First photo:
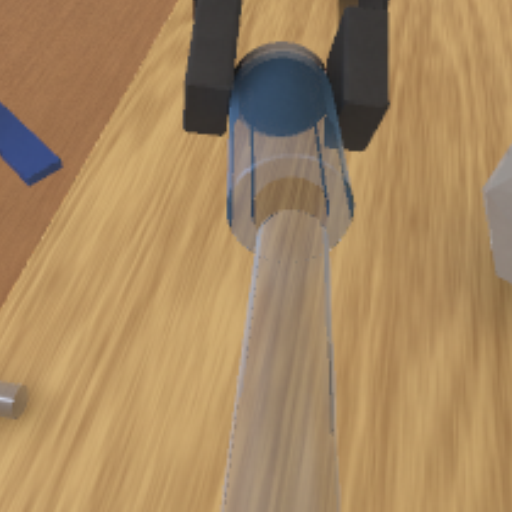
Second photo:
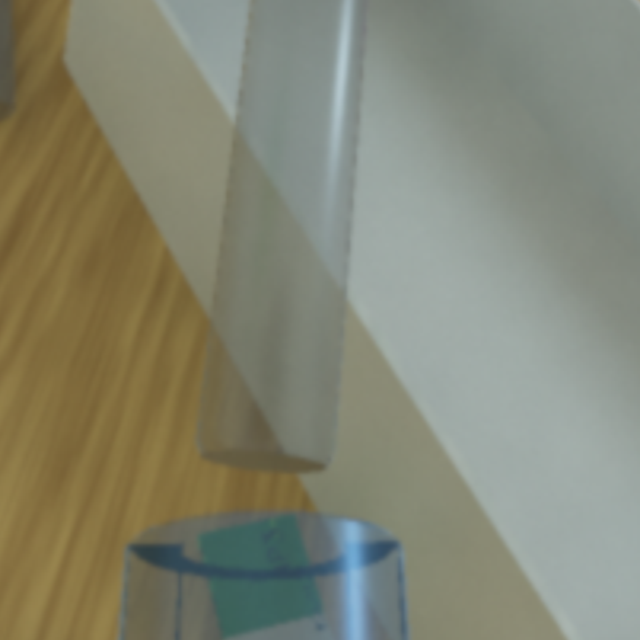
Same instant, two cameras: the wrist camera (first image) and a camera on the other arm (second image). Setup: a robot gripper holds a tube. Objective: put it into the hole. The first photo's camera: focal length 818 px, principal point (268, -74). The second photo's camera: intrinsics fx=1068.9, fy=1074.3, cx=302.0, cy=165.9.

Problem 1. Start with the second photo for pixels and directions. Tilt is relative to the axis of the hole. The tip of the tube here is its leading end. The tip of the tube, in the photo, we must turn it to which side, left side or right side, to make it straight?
right
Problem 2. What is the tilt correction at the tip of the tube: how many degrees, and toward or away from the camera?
10° toward the camera
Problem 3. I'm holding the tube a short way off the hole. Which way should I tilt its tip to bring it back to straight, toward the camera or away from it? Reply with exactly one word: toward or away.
toward
